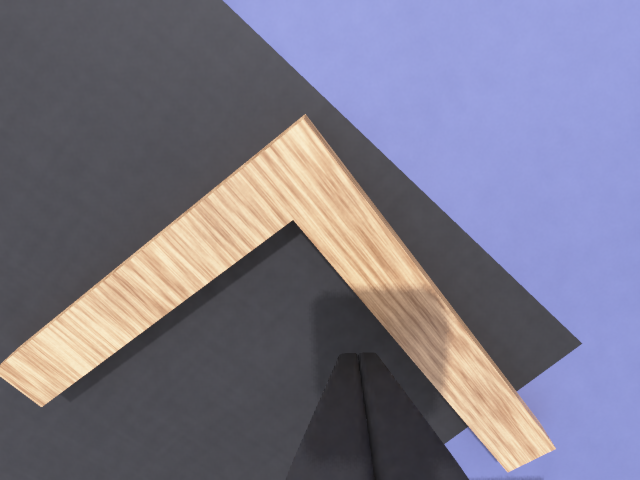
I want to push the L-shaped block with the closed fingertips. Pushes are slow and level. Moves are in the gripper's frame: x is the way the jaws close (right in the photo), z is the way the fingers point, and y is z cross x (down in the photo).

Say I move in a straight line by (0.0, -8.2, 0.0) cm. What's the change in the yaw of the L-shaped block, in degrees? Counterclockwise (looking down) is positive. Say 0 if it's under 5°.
32

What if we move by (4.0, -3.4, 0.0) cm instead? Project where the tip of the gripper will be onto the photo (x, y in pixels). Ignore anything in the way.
(489, 270)

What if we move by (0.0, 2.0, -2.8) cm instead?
(365, 477)

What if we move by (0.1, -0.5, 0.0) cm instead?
(361, 349)
